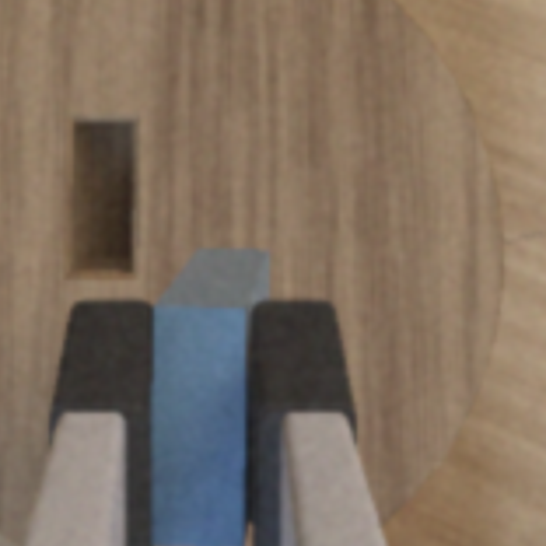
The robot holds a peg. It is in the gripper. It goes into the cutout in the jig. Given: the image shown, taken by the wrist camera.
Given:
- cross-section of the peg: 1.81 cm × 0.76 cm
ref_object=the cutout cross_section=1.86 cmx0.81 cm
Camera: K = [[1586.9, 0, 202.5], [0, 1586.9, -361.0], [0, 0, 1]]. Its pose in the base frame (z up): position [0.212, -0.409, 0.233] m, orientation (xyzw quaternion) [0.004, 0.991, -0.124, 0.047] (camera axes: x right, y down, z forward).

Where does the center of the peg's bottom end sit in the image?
[233, 340]
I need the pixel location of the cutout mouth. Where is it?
[102, 195]
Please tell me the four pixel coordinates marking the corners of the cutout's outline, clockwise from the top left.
[72, 120], [134, 121], [132, 273], [69, 272]
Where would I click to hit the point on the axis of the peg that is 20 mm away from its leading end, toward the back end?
[217, 379]
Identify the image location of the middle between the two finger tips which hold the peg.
[202, 411]
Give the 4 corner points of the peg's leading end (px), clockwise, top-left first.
[198, 247], [269, 249], [269, 435], [196, 432]
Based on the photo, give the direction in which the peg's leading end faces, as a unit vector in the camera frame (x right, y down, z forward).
[0.09, 0.24, 0.97]
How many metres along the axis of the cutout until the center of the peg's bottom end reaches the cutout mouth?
Can't tell exactly from nearly end-on: about 0.0240 to 0.0470 m. A side view would settle it.
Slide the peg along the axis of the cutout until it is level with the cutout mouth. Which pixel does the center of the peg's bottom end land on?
[254, 289]
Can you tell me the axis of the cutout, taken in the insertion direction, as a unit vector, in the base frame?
[0.00, 0.00, -1.00]
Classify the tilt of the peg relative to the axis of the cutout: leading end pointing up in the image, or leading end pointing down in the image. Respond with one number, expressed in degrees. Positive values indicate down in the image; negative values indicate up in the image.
0
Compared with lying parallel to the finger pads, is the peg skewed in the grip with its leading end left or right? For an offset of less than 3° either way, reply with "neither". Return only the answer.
right
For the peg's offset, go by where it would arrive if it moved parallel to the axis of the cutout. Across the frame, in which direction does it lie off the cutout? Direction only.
right
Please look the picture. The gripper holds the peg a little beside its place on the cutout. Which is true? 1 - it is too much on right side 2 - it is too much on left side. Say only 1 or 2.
1
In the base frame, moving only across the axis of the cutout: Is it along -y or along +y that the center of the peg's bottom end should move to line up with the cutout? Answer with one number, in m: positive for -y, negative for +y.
0.0110
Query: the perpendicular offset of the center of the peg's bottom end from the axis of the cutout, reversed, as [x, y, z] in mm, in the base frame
[19.7, -11.0, 0.0]
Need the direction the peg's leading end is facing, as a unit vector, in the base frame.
[0.00, 0.00, -1.00]
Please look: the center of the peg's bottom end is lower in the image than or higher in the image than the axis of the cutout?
lower
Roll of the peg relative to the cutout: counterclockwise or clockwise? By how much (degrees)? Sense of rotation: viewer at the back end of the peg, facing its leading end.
0°
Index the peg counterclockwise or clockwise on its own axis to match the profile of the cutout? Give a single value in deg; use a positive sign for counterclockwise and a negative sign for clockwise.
0
